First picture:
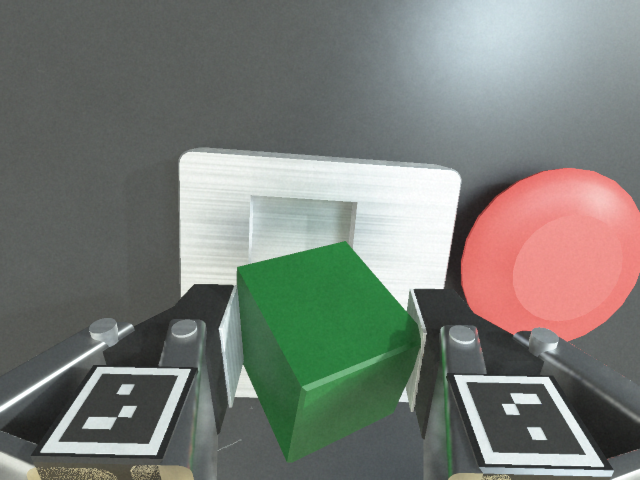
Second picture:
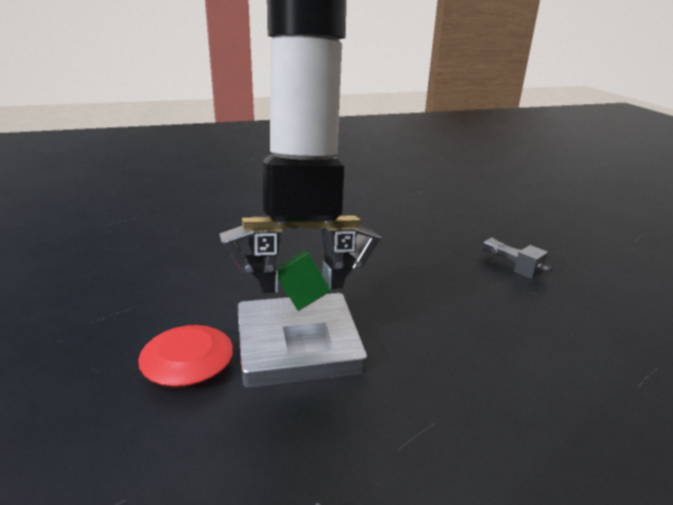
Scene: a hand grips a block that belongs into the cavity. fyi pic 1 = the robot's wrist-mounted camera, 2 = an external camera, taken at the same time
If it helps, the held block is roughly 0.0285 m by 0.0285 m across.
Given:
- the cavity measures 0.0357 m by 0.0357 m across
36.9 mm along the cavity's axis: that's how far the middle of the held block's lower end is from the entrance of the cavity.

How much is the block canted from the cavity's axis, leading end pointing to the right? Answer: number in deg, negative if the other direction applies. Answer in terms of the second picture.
31
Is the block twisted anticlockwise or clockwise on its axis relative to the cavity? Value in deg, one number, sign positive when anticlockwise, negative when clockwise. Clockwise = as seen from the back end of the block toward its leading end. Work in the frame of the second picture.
3
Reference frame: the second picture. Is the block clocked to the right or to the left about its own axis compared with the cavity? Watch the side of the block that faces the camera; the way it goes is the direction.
right
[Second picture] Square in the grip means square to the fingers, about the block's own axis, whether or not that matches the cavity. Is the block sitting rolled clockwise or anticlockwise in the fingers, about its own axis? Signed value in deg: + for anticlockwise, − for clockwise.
-8
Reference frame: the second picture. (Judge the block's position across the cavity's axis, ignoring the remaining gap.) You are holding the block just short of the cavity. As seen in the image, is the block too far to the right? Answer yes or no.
Yes
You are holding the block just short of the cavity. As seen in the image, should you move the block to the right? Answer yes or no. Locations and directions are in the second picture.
No
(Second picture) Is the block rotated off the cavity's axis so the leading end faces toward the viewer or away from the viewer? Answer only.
toward
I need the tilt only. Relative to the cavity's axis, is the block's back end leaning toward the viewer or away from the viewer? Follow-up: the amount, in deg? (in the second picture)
away, 19°
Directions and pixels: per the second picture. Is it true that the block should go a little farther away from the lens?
No
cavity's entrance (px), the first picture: (301, 249)
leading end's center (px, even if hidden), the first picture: (288, 293)
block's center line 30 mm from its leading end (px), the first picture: (348, 389)
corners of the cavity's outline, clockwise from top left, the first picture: (250, 195), (357, 202), (347, 300), (247, 295)
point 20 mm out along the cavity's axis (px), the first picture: (301, 269)
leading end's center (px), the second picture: (312, 298)
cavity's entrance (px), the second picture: (307, 337)
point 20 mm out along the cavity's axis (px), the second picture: (307, 317)
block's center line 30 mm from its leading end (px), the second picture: (292, 264)
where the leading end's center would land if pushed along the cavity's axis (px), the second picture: (312, 336)
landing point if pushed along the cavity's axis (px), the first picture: (289, 251)
